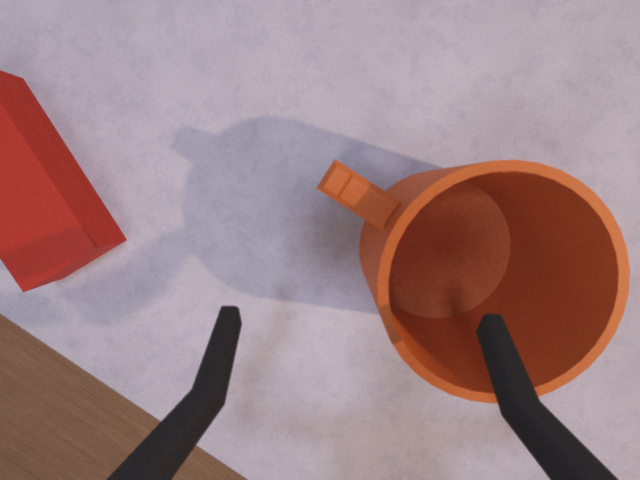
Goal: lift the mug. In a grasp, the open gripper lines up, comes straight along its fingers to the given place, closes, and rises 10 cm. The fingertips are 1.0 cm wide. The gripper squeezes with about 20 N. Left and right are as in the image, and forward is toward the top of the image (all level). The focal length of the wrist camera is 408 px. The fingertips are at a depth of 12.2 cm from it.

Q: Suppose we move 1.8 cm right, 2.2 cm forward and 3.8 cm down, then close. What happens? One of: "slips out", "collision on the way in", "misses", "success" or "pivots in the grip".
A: success

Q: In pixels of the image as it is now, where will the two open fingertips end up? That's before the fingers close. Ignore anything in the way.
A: (308, 228) and (495, 233)

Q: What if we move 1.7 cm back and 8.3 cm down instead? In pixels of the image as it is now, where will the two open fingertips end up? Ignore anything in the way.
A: (276, 296) and (417, 301)

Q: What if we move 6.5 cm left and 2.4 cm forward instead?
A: (20, 235) and (259, 242)

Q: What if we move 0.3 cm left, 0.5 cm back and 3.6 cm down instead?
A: (253, 299) and (436, 304)

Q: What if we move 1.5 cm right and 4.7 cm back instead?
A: (290, 460) and (519, 469)

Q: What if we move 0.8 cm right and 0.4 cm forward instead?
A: (266, 303) and (506, 310)

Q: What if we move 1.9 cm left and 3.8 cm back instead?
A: (182, 434) and (409, 442)

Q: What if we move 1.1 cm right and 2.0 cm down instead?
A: (285, 298) and (491, 304)

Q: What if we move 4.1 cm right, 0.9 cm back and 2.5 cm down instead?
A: (368, 320) and (567, 326)
